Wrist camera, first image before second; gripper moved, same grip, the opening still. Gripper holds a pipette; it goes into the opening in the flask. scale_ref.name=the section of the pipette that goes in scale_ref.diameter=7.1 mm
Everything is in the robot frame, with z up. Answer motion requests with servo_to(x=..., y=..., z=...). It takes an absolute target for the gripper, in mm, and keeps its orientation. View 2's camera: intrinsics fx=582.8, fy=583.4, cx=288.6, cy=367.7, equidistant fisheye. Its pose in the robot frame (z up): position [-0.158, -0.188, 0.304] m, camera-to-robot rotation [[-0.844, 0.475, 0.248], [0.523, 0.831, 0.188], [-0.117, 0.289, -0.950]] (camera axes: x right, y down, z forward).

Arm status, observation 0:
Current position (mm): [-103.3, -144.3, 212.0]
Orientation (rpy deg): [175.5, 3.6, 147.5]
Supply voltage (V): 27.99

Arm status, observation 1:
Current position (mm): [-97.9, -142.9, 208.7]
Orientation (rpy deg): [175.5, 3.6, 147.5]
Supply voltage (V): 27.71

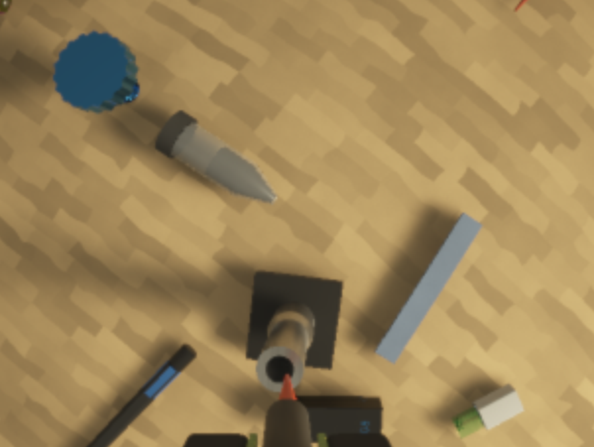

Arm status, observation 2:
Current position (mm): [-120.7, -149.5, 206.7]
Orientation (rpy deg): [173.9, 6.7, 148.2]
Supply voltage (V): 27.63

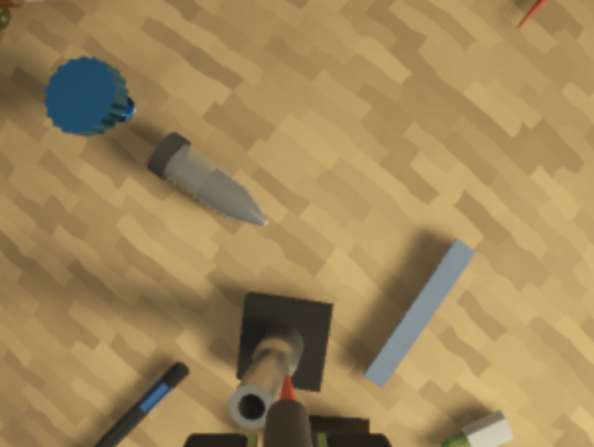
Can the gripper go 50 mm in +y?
servo_to(x=-120.7, y=-99.5, z=206.7)

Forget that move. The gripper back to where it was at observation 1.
servo_to(x=-97.9, y=-142.9, z=208.7)
